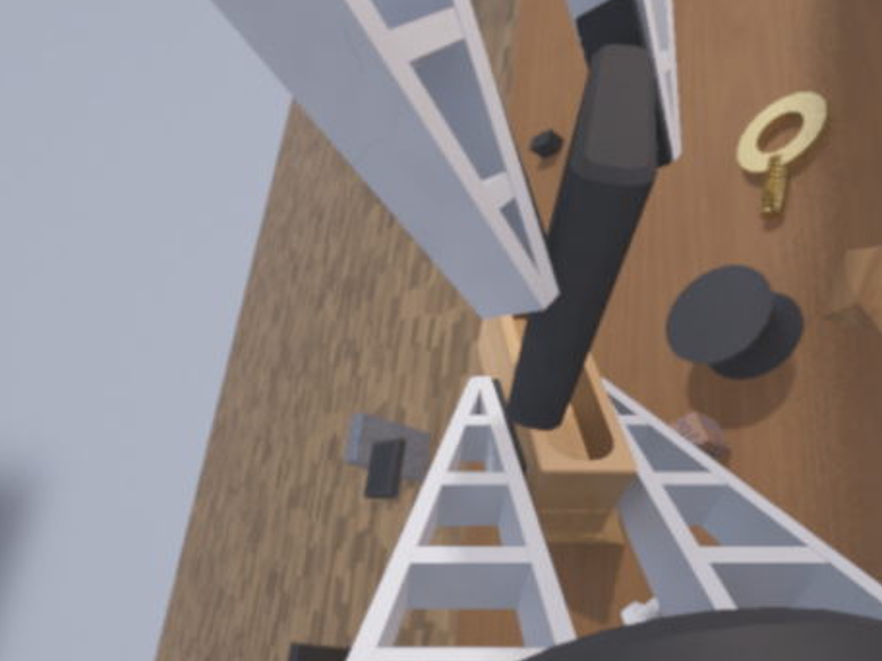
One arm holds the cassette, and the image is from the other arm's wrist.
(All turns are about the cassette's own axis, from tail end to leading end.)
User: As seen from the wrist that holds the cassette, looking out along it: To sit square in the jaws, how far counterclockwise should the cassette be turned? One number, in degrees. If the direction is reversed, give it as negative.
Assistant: -18
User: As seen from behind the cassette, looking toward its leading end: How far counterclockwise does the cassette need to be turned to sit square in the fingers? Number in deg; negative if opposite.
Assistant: -18
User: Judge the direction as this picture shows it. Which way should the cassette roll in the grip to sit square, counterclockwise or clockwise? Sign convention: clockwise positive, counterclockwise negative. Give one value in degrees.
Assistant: 18
